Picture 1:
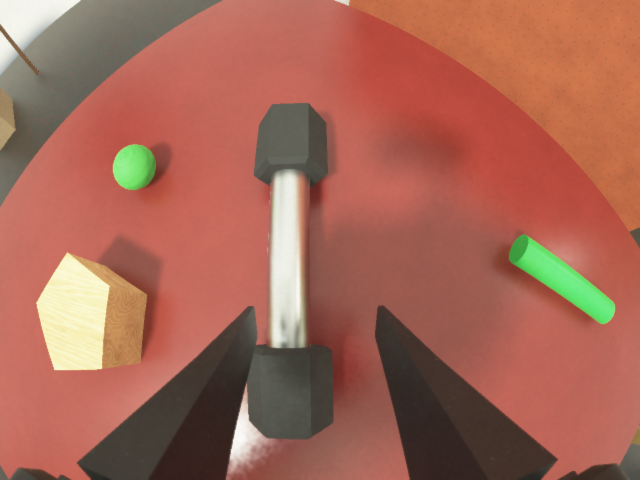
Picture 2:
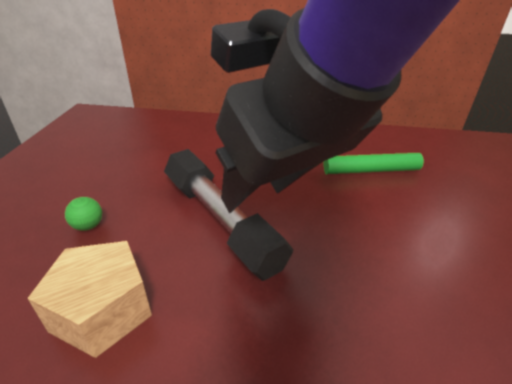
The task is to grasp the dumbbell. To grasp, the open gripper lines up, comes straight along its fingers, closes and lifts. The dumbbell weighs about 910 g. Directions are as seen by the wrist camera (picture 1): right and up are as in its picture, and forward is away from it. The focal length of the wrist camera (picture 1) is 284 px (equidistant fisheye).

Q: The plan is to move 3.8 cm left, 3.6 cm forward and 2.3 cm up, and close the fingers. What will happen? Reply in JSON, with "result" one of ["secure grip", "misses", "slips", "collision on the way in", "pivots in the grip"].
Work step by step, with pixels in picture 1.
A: Open fingertips: (206, 263) and (297, 264)
Their height above the table: 2.1 cm
Way in: a finger hits the dumbbell at (296, 286).
Answer: {"result": "collision on the way in"}

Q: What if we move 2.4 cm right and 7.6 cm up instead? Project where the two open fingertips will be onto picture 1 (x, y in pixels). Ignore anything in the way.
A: (309, 151) and (425, 156)

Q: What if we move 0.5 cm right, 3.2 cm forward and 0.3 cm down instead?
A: (276, 311) and (373, 310)

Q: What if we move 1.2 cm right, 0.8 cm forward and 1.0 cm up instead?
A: (284, 296) and (397, 294)

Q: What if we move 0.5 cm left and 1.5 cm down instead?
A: (246, 351) and (363, 351)
